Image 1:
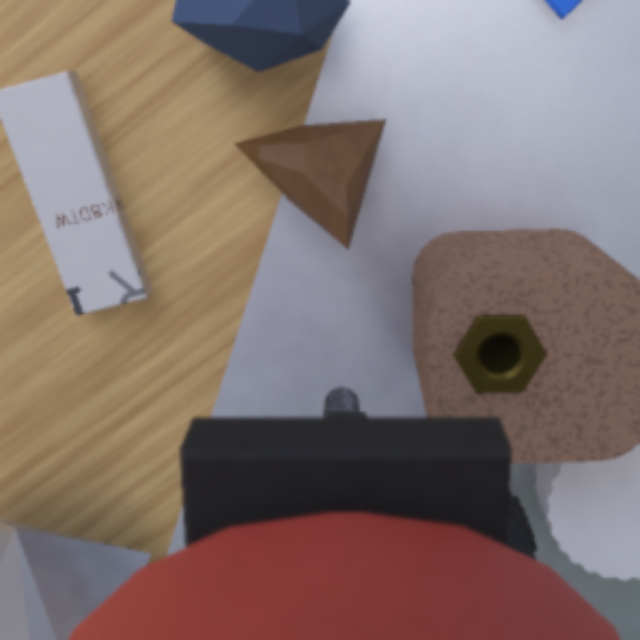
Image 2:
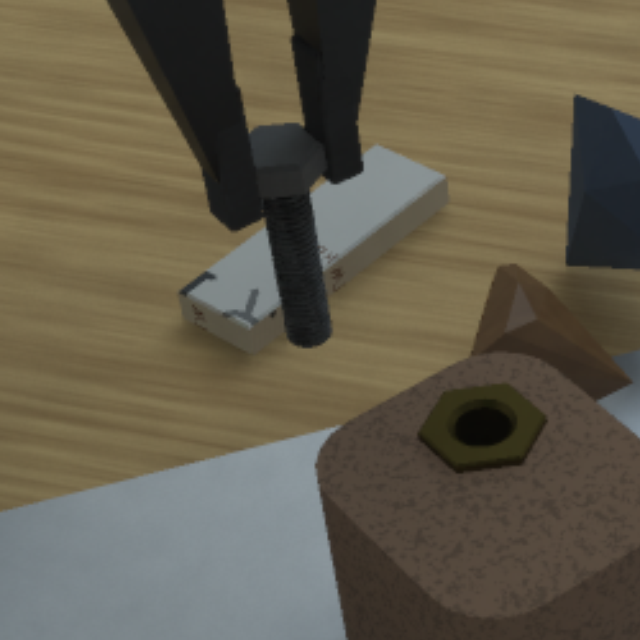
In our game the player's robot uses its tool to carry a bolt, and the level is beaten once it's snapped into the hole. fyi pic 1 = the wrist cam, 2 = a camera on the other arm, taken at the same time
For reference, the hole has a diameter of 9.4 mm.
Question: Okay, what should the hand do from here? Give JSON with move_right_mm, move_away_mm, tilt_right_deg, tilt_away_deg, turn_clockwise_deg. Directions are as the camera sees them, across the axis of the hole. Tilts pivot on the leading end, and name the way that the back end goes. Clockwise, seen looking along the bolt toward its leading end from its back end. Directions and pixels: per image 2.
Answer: {"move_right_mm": 26.2, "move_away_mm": -26.3, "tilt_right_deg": 0, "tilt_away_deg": 0, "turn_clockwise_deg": 0}

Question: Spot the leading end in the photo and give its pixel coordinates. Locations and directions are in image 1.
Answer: [341, 402]

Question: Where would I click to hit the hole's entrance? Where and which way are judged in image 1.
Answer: [500, 356]

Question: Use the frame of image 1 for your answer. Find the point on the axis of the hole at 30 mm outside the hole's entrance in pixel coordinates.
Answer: [530, 415]

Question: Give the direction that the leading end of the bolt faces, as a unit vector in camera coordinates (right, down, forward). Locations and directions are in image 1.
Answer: [-0.02, -0.27, 0.96]

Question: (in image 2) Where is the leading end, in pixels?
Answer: [309, 333]

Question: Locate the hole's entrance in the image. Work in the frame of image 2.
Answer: [482, 422]

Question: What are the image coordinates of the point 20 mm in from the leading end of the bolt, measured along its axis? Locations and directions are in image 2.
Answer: [293, 240]

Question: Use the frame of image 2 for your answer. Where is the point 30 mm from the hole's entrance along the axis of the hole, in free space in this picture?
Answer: [467, 279]

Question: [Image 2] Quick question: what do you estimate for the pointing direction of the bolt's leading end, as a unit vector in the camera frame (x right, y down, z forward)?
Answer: [0.05, 0.69, 0.73]

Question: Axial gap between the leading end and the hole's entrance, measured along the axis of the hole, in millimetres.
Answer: 1.1 mm

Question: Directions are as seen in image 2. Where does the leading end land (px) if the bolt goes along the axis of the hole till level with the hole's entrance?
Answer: [310, 338]

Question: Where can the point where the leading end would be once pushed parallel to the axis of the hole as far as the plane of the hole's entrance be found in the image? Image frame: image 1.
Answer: [341, 400]
